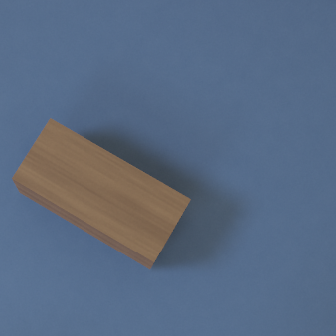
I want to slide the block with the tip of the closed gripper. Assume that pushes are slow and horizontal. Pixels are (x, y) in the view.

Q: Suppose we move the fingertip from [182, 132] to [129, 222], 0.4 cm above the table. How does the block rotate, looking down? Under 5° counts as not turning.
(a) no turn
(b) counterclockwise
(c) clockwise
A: c
